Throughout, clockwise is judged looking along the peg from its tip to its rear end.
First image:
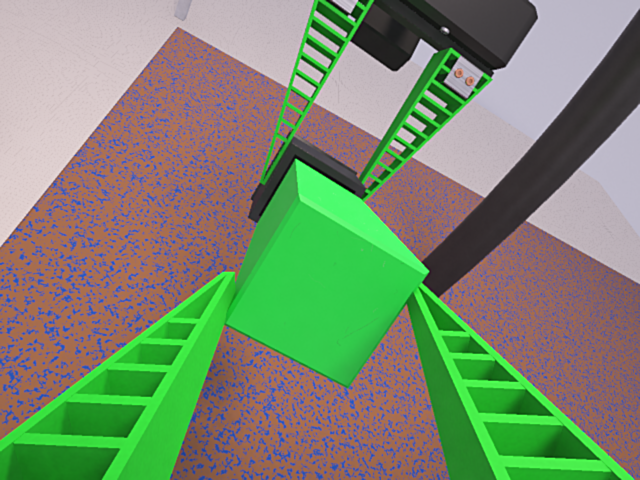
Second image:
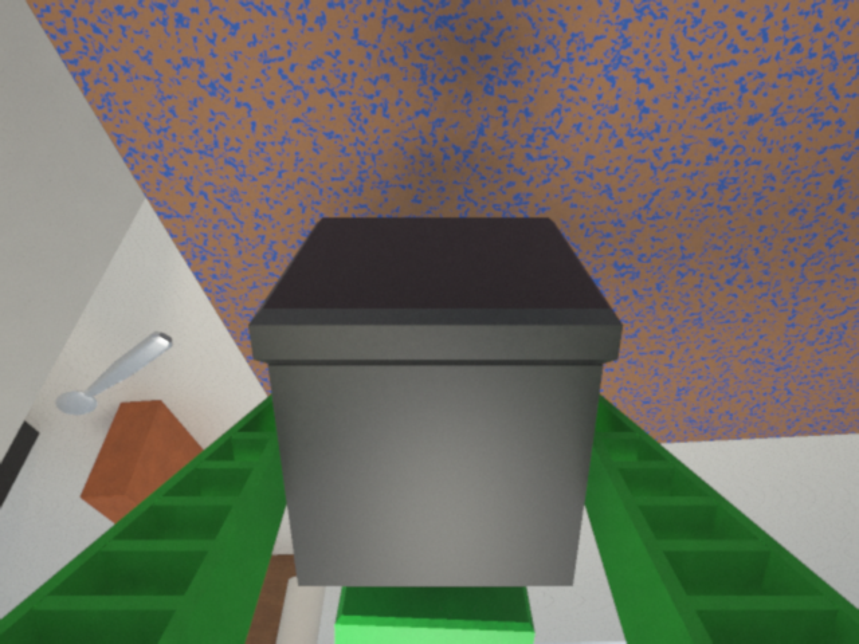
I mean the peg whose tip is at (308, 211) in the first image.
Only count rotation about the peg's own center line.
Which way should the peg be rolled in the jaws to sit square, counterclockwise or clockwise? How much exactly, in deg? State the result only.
29° clockwise

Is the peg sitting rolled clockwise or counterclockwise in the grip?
counterclockwise
